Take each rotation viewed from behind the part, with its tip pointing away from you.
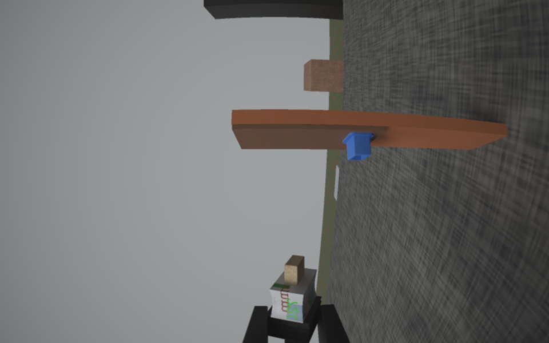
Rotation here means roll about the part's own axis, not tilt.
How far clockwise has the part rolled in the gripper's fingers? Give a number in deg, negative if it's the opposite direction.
-21
